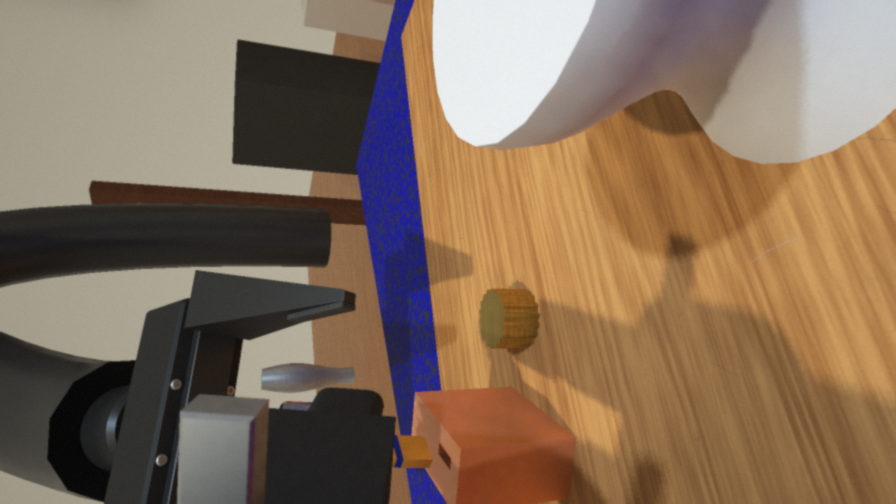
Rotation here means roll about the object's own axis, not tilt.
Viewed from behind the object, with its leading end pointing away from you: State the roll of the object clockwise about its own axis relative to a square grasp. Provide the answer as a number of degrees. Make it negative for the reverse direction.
16.6
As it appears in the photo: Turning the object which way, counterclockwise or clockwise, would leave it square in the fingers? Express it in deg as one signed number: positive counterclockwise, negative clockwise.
16.6
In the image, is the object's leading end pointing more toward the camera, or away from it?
Away
